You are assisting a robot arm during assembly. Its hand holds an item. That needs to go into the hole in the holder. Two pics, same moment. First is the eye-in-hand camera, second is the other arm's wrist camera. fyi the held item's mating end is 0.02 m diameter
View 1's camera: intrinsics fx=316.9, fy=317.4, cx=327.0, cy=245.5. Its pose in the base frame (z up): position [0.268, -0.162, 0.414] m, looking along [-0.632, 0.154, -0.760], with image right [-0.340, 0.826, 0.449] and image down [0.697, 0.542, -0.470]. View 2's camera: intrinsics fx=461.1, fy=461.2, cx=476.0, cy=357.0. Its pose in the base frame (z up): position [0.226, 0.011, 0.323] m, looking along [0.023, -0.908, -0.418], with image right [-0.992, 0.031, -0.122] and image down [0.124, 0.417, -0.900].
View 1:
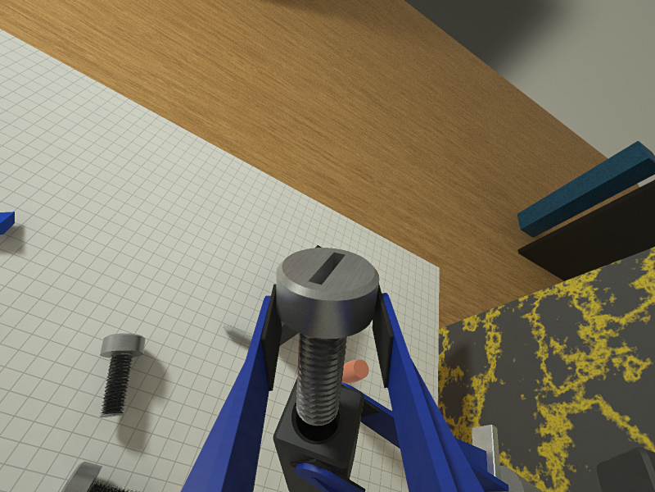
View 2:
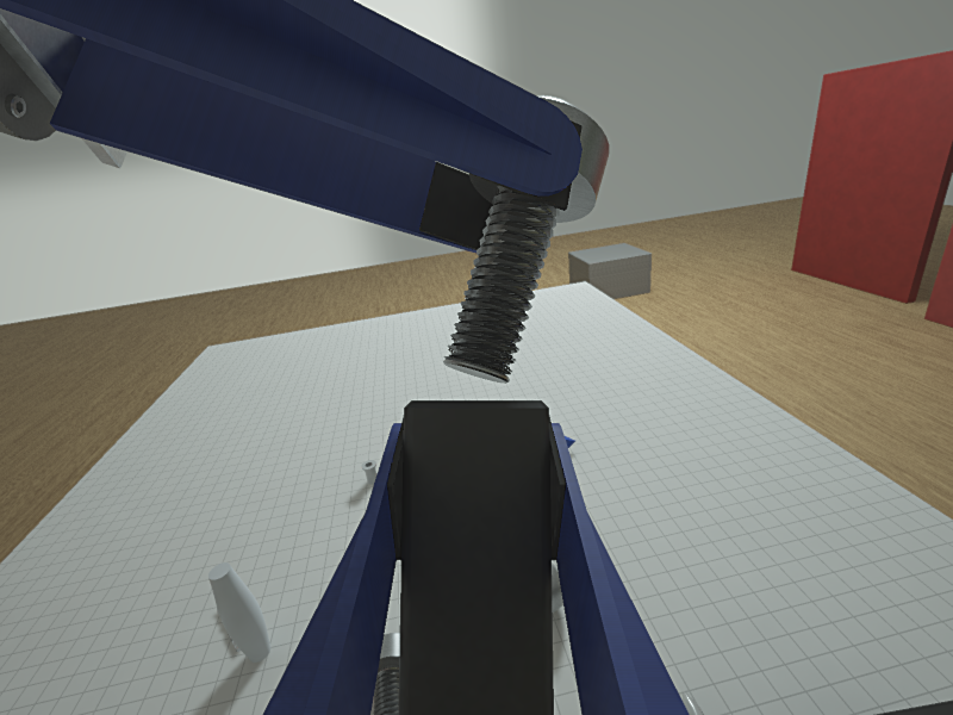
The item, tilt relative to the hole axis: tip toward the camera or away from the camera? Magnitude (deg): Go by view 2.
1 degree toward

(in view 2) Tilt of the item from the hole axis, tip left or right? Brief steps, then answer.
Tip at (475, 373)
50 mm back along its center line: (525, 209)
If it were straight, that would be at (475, 201)
The difference has a component of 49.3 px right
At about 3.45 px/mm, that's 49.3 / 3.45 = 14.3 mm
Its back end leans asin(14.3 / 50) = 17° that way, so its tip points left
Final answer: Left

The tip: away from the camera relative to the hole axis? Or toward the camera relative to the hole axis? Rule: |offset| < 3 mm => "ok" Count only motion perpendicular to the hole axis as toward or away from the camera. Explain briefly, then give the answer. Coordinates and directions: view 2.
View 2: tip at (475, 373), hole at (474, 401)
View 1: tip at (317, 407), hole at (317, 415)
Let g be the gap along the axis, d the offset away from view 2's camera, and s the offset to the right in view 2
s ≈ 0.3 mm
In view 2 it looks 7.7 mm out along the axis: 1.0 g - 0.01 d = 7.7
In view 1 it looks 0.0 mm across the axis (right is positive): -0.93 d + 0.37 s = 0.0
Solving: g = 7.7 mm, d = 0.1 mm
Final answer: ok
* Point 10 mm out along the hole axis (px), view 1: (317, 405)
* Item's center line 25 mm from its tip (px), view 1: (320, 366)
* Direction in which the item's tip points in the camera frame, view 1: [-0.07, 0.91, 0.41]
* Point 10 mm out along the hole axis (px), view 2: (474, 365)
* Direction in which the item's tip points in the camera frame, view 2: [-0.29, 0.95, -0.12]
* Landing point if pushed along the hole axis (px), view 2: (475, 401)
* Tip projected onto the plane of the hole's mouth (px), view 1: (317, 414)

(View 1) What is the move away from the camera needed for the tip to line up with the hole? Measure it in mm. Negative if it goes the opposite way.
-0.3

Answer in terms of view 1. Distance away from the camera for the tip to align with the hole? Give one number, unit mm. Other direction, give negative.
-0.3
